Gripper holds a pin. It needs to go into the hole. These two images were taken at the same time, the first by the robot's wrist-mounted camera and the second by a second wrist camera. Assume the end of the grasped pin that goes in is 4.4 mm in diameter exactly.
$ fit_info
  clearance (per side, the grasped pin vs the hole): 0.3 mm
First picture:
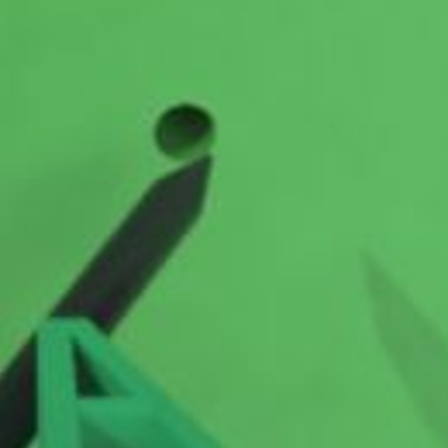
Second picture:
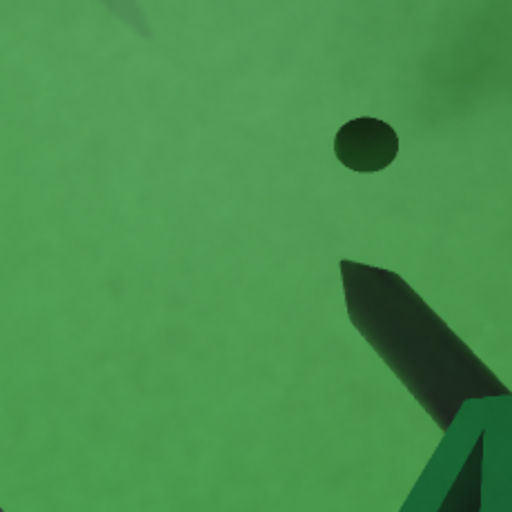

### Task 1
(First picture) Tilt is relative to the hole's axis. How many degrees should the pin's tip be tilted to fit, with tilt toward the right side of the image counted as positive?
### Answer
-28.0°

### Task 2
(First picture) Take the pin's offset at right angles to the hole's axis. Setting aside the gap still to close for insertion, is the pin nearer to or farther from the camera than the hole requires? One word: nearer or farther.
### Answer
nearer

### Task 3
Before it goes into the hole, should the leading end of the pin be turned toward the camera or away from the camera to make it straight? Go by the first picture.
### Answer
away

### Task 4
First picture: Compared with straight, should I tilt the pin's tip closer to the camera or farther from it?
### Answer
Farther from the camera.

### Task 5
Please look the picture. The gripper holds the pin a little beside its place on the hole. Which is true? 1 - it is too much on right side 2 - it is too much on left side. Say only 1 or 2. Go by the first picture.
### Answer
1
